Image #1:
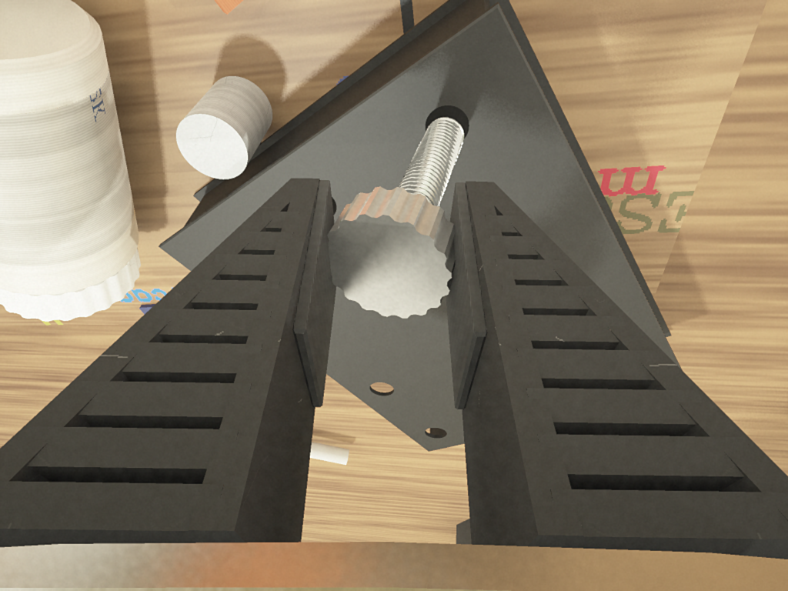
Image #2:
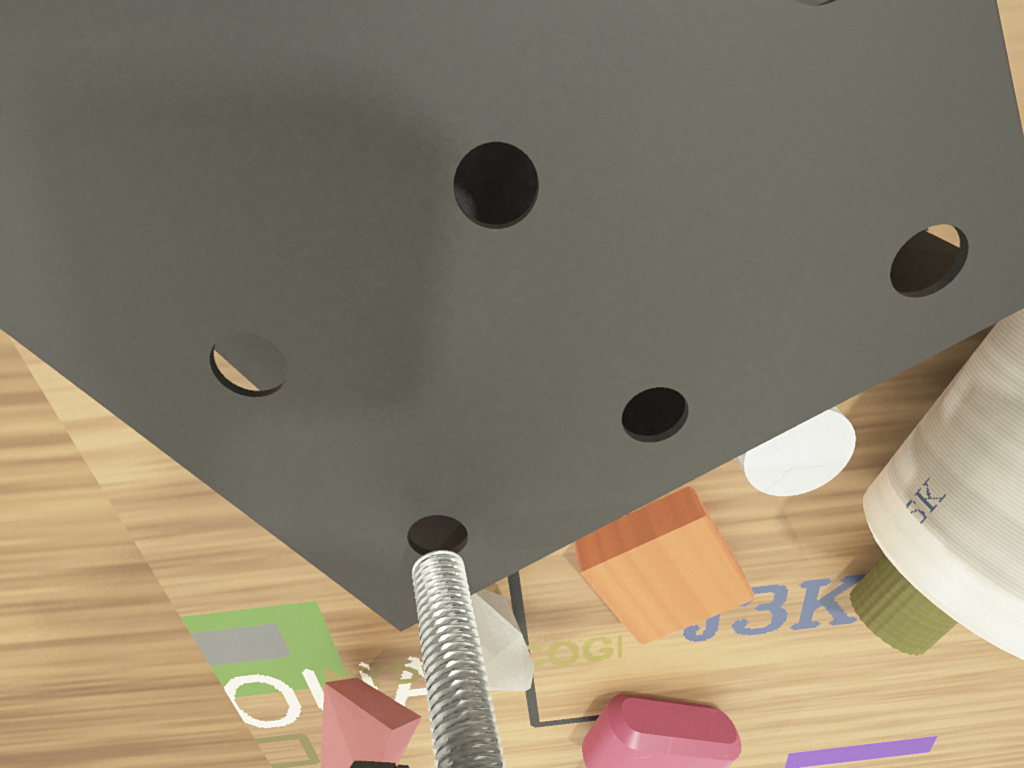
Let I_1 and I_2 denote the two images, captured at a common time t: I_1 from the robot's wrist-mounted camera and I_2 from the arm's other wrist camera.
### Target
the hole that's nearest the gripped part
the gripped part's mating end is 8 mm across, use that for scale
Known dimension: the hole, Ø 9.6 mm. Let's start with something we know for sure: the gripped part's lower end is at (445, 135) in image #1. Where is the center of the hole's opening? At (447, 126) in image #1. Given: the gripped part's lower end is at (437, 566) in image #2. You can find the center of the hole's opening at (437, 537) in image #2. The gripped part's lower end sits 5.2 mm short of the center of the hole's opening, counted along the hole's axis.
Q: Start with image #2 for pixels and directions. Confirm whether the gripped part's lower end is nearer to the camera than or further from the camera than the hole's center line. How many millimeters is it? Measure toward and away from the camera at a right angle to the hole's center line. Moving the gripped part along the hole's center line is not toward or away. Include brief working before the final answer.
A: Image #2: leading end at (437, 566), hole at (437, 537)
Image #1: leading end at (445, 135), hole at (447, 126)
Let g be the gap along the axis, d the offset away from image #2's camera, and s the offset to the right in image #2
s ≈ 0.2 mm
In image #2 it looks 4.3 mm out along the axis: 0.72 g + 0.7 d = 4.3
In image #1 it looks 1.6 mm out along the axis: 0.45 g - 0.89 d - 0.09 s = 1.6
Solving: g = 5.2 mm, d = 0.8 mm
So: further, 0.8 mm
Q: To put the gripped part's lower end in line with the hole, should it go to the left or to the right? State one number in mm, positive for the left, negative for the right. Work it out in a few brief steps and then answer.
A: Leading end at (437, 566), hole at (437, 537)
Gap along the axis ≈ 5.2 mm
Pushed straight in, it lands at (439, 540)
Its miss has a component of 1.6 px to the right
Scale that way ≈ 6.38 px/mm
Offset = 1.6 / 6.38 = 0.3 mm
So: +0.3
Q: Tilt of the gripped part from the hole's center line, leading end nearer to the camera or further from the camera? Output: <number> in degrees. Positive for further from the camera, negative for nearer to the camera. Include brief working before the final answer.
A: If it were straight, the gripped part would be seen about 49° from end-on
It's seen about 51° from end-on
Its rear end leans 51 - 49 = 2° further from the camera, so its leading end points nearer to the camera
So: -2
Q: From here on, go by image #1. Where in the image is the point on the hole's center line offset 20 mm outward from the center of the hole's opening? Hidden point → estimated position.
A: (444, 177)
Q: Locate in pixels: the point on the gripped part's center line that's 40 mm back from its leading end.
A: (393, 252)
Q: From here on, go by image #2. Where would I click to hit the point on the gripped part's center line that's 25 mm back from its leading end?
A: (465, 735)
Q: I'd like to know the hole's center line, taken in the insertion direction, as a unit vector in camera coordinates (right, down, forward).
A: [-0.06, -0.53, 0.85]
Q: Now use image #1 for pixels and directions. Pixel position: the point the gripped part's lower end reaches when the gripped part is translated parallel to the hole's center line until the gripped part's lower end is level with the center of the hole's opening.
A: (446, 123)
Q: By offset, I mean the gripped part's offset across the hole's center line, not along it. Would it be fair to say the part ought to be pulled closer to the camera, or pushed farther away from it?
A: pushed
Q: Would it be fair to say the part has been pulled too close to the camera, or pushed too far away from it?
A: pulled
